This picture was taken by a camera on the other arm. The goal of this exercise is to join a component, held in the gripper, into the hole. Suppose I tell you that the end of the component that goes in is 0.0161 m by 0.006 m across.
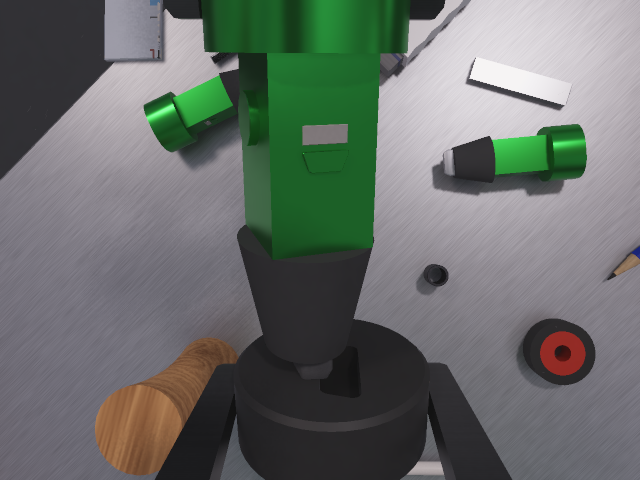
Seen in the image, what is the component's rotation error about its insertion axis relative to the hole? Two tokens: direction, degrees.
anticlockwise 21
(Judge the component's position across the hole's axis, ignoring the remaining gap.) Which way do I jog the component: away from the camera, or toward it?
toward
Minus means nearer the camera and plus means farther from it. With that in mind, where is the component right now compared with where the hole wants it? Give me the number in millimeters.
+2.6 mm
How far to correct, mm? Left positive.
-6.9 mm
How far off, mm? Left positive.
6.9 mm
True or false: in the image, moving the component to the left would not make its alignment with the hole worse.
False
